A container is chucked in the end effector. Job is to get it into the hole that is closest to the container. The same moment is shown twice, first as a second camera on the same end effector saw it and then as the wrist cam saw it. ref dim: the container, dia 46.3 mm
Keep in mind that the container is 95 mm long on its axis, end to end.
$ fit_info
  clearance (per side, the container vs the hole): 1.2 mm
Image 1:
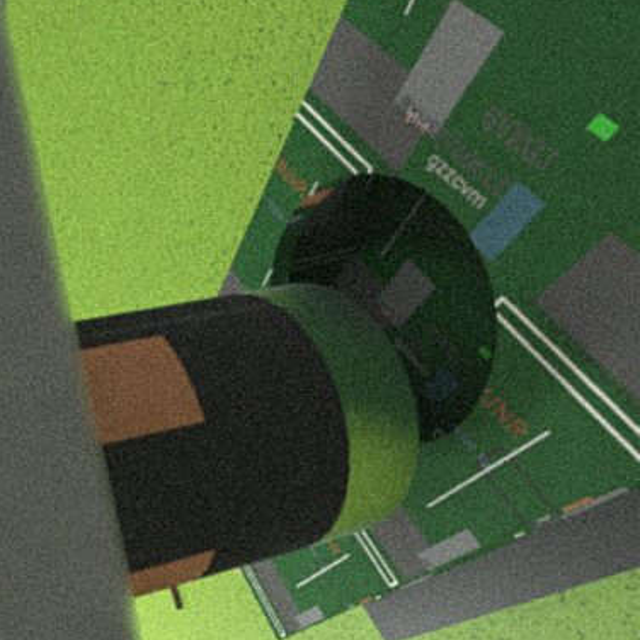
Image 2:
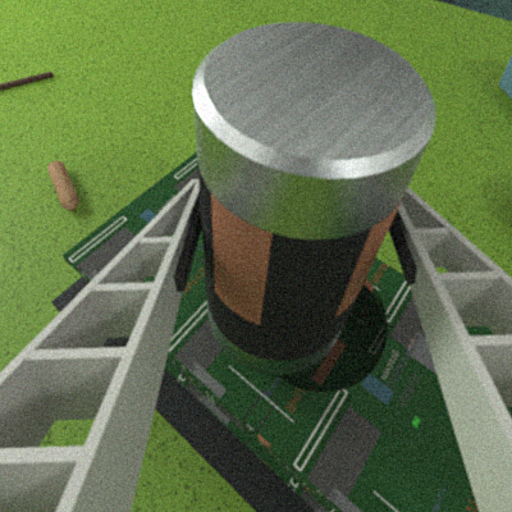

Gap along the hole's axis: 8 mm
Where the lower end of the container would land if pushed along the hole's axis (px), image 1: [352, 395]
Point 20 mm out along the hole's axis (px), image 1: [261, 344]
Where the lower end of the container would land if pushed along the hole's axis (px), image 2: [276, 315]
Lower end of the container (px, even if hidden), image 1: [317, 406]
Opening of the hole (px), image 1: [358, 317]
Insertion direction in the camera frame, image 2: [-0.03, 0.70, 0.71]
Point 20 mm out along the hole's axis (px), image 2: [324, 290]

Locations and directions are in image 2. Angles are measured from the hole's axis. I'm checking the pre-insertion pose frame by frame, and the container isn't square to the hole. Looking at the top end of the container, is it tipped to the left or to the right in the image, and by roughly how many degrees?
To the right, about 4°
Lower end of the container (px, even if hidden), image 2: [276, 305]

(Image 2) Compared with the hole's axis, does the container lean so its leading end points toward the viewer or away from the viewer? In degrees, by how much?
Toward, 1°

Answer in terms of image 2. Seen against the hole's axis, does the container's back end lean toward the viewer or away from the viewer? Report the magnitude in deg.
Away, 1°
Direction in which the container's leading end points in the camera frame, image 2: [-0.10, 0.70, 0.71]
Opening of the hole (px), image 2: [319, 317]
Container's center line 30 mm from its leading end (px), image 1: [172, 439]
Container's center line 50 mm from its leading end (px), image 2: [291, 219]
